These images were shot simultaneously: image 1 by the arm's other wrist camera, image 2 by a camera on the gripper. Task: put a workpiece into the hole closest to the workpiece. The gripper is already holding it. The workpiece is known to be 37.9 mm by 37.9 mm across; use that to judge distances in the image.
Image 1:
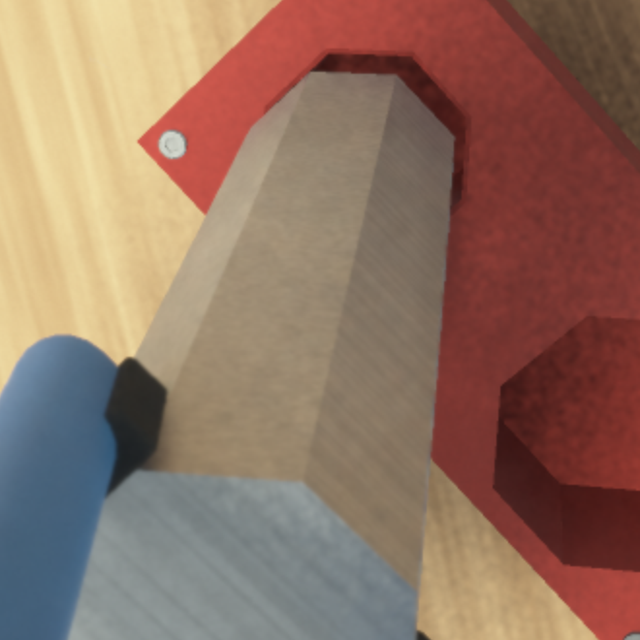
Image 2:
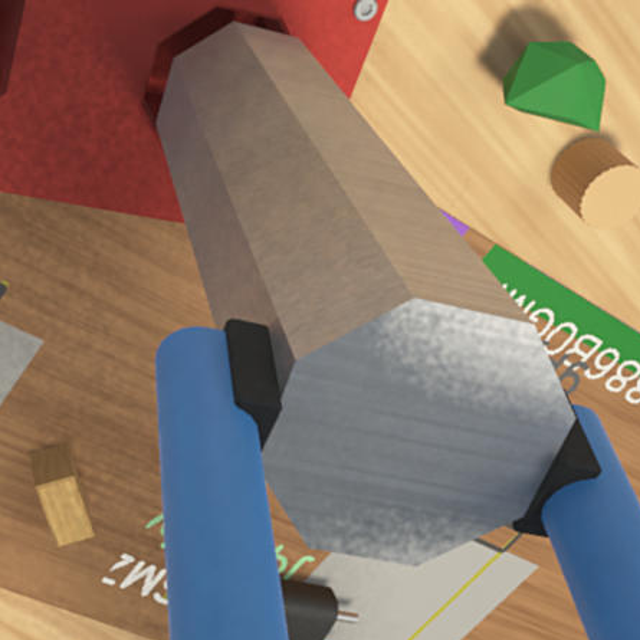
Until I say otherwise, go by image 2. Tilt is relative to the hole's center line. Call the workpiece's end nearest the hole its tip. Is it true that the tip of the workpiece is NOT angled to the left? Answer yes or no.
yes

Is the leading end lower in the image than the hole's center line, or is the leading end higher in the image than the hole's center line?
Higher

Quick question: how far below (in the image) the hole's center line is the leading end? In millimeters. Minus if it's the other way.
-1.4

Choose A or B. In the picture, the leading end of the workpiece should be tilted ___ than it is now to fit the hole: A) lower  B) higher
B

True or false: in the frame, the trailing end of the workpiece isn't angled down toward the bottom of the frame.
True

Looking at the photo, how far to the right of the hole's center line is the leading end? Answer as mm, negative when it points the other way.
0.4
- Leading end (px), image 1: (350, 172)
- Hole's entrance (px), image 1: (365, 154)
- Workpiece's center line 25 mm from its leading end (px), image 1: (338, 218)
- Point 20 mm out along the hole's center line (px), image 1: (353, 172)
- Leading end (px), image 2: (241, 109)
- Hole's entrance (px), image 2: (224, 91)
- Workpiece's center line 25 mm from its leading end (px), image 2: (258, 142)
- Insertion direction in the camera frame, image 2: [-0.15, -0.60, 0.78]
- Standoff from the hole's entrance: 15.3 mm
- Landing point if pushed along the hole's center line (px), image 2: (226, 86)
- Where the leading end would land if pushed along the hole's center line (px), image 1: (359, 159)

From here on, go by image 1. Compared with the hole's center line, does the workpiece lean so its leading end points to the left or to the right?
Left

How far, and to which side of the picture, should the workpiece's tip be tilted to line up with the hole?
2° to the right
